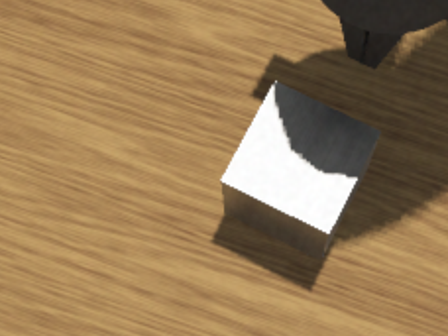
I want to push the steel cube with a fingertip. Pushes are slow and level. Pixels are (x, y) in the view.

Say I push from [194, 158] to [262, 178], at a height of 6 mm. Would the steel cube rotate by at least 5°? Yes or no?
No

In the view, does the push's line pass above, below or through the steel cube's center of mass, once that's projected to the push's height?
Through it

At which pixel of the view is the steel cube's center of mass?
[298, 174]

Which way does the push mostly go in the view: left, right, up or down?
right
